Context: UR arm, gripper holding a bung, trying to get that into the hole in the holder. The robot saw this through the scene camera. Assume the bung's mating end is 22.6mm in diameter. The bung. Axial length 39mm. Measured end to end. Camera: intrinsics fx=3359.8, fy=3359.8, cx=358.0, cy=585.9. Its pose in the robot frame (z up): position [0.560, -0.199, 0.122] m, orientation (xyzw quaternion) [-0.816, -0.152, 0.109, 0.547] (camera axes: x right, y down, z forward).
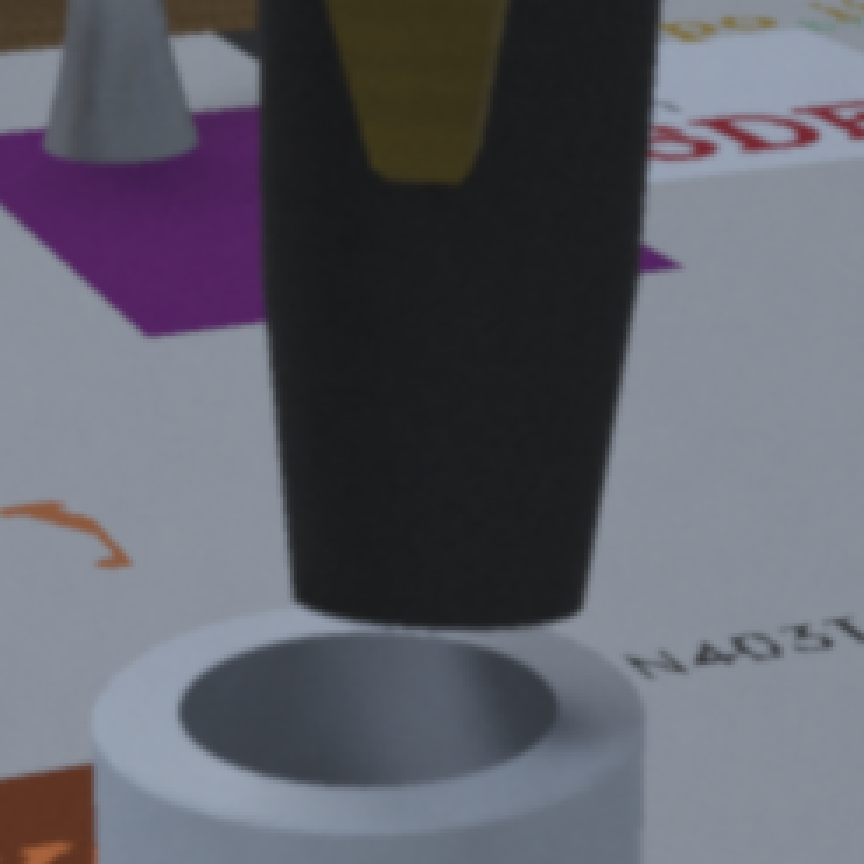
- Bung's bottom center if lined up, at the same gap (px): (367, 595)

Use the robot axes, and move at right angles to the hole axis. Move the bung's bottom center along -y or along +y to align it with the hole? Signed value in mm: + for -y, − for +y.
0.9

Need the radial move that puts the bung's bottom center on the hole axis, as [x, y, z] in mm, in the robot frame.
[-4.3, -0.9, 0.0]
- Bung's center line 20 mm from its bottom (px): (449, 271)
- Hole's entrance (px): (368, 705)

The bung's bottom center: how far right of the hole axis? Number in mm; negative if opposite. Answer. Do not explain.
4.3

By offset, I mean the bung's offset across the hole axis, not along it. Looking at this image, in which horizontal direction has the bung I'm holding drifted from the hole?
To the right.

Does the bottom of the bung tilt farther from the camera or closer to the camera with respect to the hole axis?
Closer

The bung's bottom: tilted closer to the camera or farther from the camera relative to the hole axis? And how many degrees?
Closer, 10°
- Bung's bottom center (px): (438, 599)

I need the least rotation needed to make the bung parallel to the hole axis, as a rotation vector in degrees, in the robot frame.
[10, 2, 0]
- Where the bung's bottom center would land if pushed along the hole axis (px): (438, 709)

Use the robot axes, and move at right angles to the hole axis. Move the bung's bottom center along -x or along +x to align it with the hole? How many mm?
-x, 4.3 mm
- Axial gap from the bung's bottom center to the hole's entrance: 7.4 mm
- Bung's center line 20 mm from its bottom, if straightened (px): (437, 284)
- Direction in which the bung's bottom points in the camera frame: [-0.03, 0.98, 0.21]

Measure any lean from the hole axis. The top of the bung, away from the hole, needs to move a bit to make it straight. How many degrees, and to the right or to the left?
2° to the left

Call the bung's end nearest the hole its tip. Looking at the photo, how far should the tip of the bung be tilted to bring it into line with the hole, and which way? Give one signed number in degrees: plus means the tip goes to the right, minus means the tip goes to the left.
2°
